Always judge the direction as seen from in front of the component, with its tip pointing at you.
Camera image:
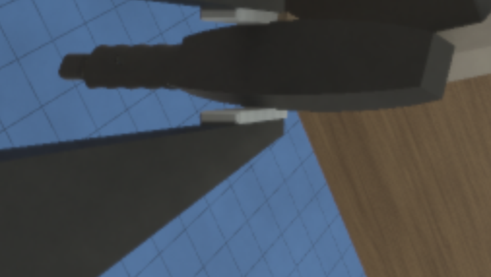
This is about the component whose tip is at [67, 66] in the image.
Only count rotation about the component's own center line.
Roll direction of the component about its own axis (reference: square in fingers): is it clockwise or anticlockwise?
Anticlockwise
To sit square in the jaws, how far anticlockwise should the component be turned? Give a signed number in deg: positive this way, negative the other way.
-21
